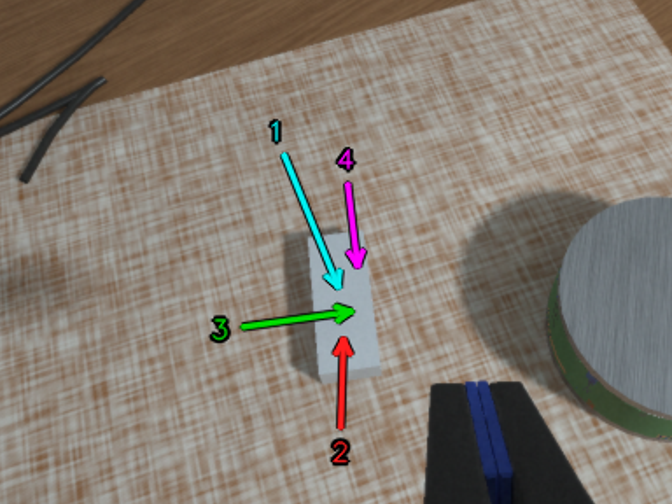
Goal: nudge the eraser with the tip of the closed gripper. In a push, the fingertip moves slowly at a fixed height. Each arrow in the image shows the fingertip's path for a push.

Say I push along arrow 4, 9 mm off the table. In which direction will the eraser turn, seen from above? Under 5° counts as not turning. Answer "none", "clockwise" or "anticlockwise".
clockwise

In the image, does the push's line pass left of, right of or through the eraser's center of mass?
Right of it

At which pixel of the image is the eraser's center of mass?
(343, 304)

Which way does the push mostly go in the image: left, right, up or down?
down
